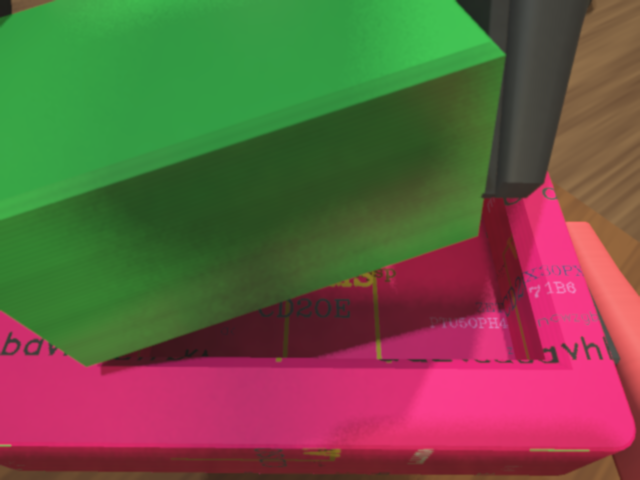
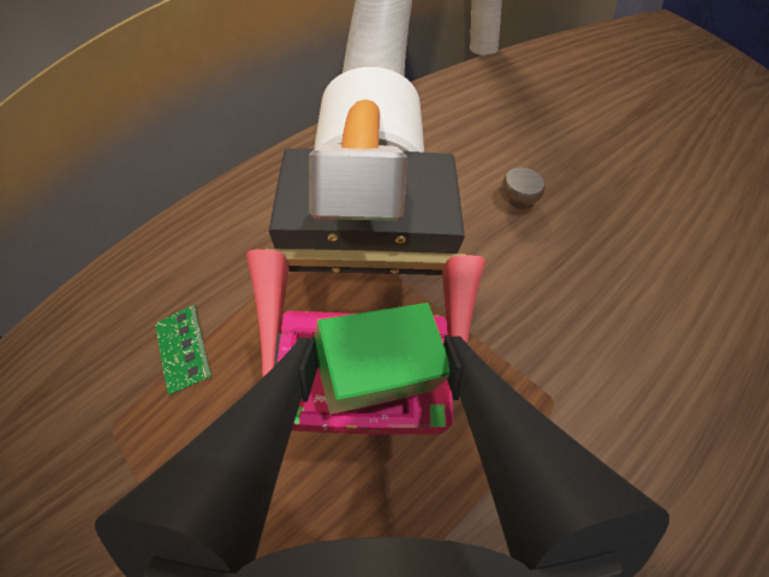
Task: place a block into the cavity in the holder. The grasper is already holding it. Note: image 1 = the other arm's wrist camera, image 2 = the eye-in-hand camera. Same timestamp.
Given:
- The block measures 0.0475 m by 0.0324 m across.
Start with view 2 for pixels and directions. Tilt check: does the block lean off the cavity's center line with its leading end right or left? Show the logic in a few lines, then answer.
Leading end at [373, 368]
20 mm back along its center line: [383, 352]
If it were straight, that would be at [375, 351]
The difference has a component of 8.5 px right
At about 2.52 px/mm, that's 8.5 / 2.52 = 3.4 mm
Its back end leans asin(3.4 / 20) = 10° that way, so its leading end points left
Final answer: Left

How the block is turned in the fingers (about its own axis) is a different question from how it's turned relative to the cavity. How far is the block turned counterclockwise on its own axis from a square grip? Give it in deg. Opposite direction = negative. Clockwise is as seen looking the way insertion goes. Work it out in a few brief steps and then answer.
Across its leading end, its midline runs from [364, 337] to [382, 401]
Square in the fingers, that would run from [373, 337] to [373, 402]
So it's rolled about 15° counterclockwise
Final answer: 15

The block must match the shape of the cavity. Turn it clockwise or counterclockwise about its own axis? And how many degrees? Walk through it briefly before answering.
Across its leading end, its midline runs from [364, 337] to [382, 401]
Matched to the cavity, that would run from [373, 337] to [372, 401]
So it's rolled about 16° counterclockwise
Final answer: 16 degrees clockwise

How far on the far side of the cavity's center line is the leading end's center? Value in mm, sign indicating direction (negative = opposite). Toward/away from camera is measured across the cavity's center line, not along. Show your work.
View 2: leading end at [373, 368], cavity at [350, 371]
View 1: leading end at [259, 205], cavity at [333, 226]
Let g be the gap along the axis, d the offset away from view 2's camera, and s the offset to the right in view 2
s ≈ 10.2 mm
In view 2 it looks 0.7 mm out along the axis: 0.34 g + 0.94 d - 0.08 s = 0.7
In view 1 it looks 2.6 mm out along the axis: 0.59 g - 0.81 d - 0.03 s = 2.6
Solving: g = 4.8 mm, d = -0.1 mm
Final answer: -0.1
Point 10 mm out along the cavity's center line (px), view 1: [334, 180]
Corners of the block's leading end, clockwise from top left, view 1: [99, 181], [378, 90], [465, 236], [98, 360]
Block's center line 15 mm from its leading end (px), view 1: [223, 121]
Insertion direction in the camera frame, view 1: [0.00, 0.57, 0.82]
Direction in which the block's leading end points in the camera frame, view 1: [0.17, 0.57, 0.80]
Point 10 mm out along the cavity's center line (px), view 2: [349, 363]
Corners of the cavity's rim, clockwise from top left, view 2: [296, 331], [407, 335], [409, 413], [288, 408]
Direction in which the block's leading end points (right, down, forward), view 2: [-0.23, 0.50, 0.84]
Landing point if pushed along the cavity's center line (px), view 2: [372, 372]
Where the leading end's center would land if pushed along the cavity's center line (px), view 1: [262, 225]

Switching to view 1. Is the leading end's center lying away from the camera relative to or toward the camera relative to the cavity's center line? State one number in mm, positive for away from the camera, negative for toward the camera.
1.0

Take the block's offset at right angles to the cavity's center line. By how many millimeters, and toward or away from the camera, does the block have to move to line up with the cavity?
1.0 mm toward the camera.
